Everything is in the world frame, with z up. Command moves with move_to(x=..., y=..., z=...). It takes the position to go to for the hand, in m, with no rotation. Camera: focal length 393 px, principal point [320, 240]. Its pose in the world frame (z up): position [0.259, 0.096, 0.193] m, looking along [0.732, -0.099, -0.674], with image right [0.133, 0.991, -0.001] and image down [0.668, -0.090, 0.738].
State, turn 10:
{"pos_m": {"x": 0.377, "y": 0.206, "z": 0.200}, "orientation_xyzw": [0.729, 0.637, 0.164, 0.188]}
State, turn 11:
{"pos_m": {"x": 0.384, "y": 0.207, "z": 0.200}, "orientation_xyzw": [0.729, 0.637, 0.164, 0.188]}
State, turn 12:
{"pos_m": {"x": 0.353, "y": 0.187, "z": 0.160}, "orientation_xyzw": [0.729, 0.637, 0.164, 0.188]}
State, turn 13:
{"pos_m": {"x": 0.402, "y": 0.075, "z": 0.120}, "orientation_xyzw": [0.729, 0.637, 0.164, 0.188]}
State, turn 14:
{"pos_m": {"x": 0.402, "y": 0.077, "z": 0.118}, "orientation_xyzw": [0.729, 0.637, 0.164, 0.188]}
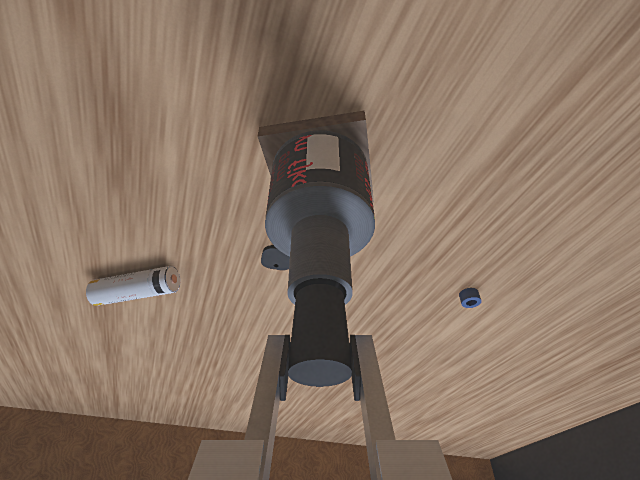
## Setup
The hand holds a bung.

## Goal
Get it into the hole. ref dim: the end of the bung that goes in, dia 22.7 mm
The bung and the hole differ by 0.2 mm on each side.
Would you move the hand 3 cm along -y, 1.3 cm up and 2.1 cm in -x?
move_to(x=0.381, y=0.047, z=0.131)
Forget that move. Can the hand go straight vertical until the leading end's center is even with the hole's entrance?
move_to(x=0.402, y=0.077, z=0.116)
